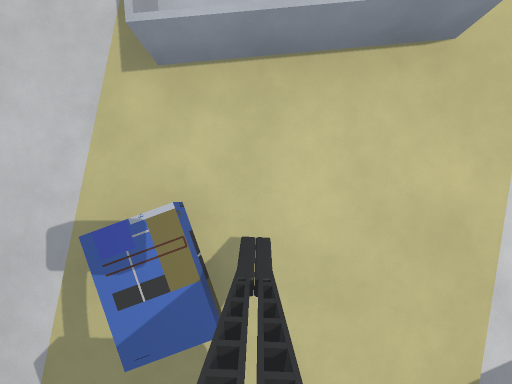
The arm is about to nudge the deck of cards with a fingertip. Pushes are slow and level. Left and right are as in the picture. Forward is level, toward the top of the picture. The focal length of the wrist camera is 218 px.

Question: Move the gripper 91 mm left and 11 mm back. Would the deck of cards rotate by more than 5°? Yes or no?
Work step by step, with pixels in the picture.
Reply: The push goes from (255, 244) to (128, 259).
In the picture, it goes mostly left.
The center of mass is at (155, 281).
The push's line passes above the center of mass.
Pushing left, above the center of mass, turns it counterclockwise.
Answer: Yes

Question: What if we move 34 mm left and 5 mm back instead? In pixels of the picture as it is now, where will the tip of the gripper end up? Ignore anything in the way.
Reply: (207, 251)
